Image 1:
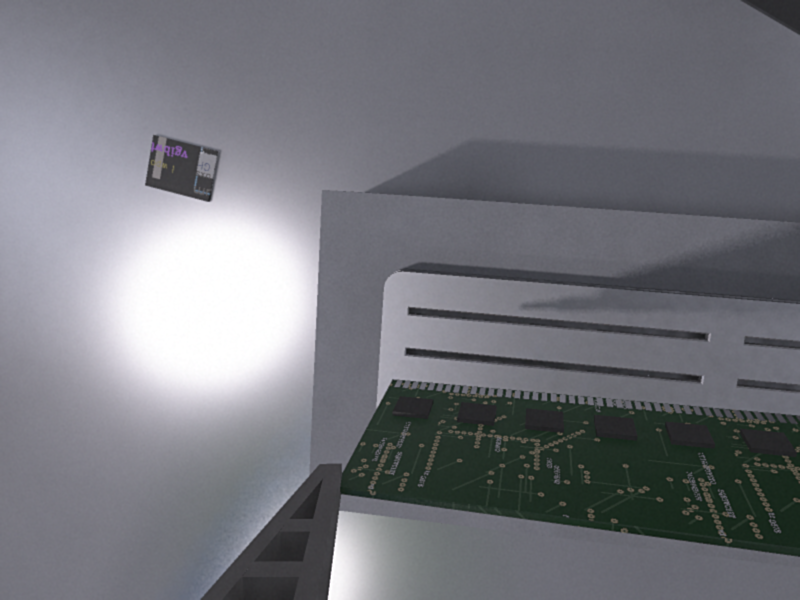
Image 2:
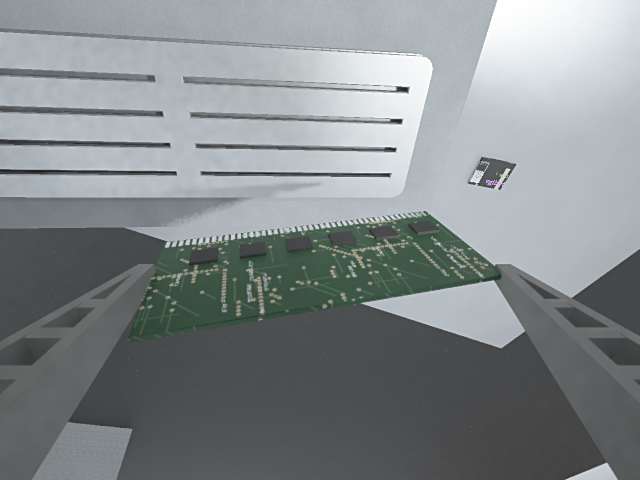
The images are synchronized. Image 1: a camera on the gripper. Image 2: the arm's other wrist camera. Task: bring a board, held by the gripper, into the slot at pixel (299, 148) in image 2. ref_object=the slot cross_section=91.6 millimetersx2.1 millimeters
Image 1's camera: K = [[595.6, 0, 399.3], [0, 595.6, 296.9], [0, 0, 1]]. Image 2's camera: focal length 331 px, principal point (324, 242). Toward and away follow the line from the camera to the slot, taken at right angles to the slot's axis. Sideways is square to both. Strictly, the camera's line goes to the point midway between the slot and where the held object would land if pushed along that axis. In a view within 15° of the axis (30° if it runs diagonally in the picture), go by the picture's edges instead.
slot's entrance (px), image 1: (550, 365)
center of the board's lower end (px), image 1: (587, 399)
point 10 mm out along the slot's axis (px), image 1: (554, 374)
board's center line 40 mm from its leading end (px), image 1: (602, 515)
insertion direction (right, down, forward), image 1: [0.11, -0.16, 0.98]
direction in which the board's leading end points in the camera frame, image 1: [0.23, -0.32, 0.92]
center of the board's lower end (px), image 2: (305, 227)
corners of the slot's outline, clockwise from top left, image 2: (199, 144), (392, 148), (391, 152), (199, 148)
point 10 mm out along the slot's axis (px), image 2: (300, 157)
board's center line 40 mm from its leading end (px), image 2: (334, 297)
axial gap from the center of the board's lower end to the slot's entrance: 52 mm
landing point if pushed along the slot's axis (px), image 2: (297, 162)
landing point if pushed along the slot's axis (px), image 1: (555, 344)
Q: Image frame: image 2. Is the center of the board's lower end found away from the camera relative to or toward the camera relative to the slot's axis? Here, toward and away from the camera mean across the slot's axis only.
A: away
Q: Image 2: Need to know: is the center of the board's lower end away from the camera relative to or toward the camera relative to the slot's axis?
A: away
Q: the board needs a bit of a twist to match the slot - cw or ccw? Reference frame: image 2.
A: cw
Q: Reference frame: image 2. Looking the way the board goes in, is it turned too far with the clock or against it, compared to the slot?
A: Against it
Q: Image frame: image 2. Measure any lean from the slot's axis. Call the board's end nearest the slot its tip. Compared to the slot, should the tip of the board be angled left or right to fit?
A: Right.
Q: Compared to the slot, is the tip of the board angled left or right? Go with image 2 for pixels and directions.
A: Left.
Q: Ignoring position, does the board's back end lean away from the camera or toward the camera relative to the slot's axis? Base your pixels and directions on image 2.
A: toward
